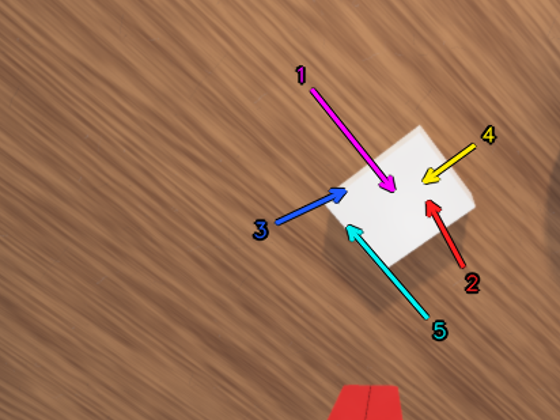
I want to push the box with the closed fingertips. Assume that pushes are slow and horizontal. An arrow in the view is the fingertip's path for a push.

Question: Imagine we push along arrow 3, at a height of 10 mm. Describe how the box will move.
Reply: It slides, and turns clockwise by about 10° (seen from above).
